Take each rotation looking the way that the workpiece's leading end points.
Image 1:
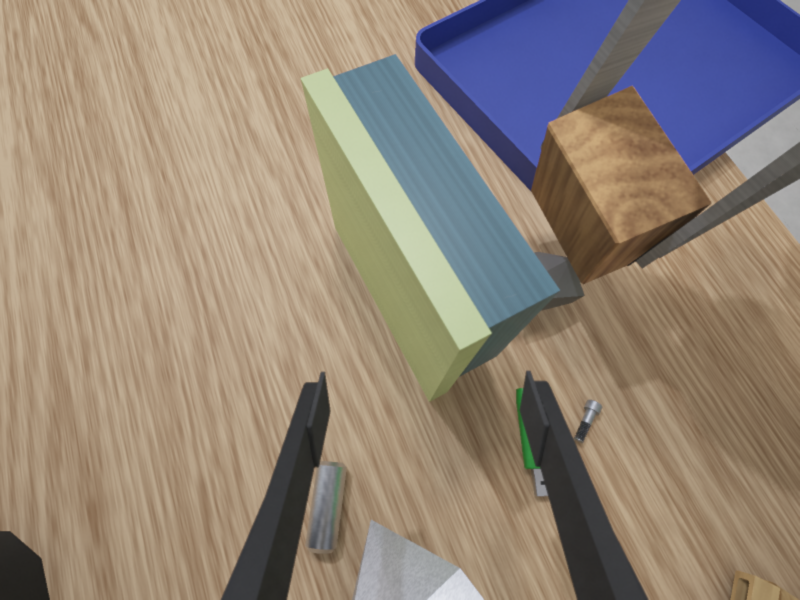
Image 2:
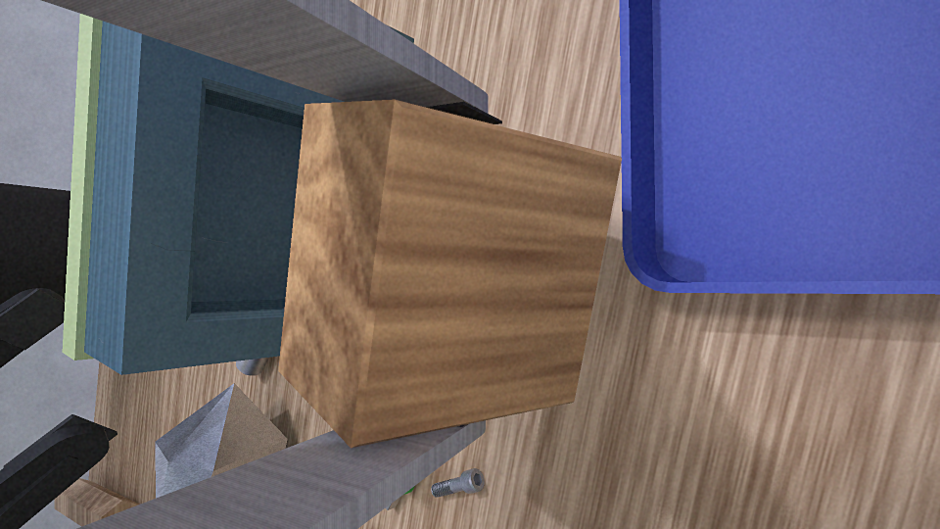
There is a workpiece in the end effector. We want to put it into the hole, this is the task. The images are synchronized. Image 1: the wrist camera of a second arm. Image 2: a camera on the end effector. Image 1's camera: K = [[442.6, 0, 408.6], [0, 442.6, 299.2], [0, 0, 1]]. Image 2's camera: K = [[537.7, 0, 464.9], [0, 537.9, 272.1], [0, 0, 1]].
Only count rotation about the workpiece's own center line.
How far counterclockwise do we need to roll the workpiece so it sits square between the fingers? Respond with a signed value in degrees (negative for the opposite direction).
2

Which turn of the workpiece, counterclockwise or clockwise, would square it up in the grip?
counterclockwise
